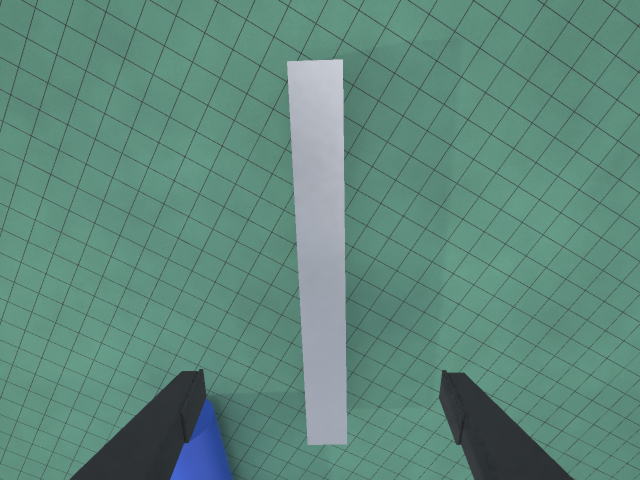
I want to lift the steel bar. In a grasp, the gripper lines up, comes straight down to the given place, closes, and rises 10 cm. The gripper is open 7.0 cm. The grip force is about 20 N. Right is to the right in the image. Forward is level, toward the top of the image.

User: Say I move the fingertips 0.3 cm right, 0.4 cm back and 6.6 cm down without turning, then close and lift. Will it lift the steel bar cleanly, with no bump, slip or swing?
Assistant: No.
